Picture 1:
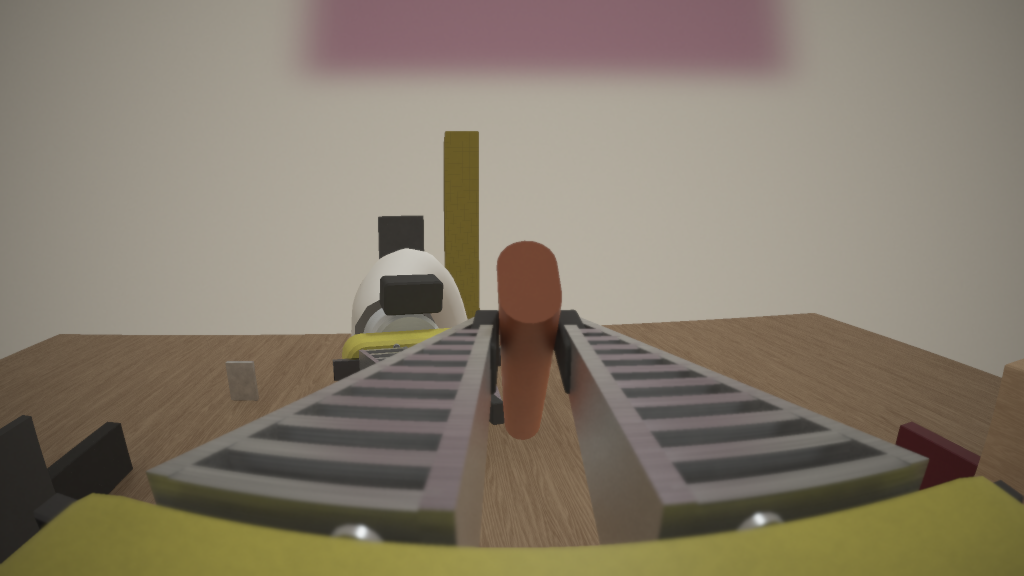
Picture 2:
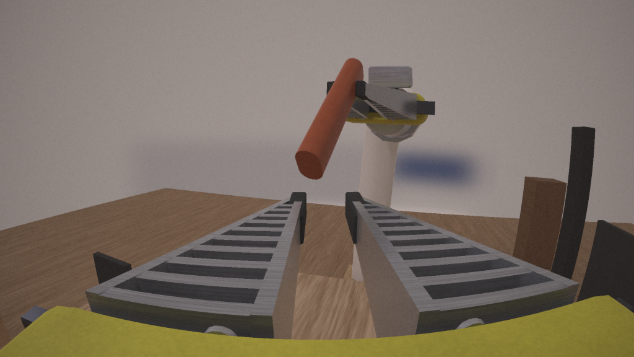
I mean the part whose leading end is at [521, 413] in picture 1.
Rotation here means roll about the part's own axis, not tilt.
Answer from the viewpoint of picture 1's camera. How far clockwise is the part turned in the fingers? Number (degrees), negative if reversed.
-5
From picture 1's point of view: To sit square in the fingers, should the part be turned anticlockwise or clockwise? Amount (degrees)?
Clockwise, 5°
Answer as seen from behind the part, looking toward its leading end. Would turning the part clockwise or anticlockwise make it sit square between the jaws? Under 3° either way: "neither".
Clockwise
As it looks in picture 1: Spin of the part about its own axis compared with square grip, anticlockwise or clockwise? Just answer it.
Anticlockwise
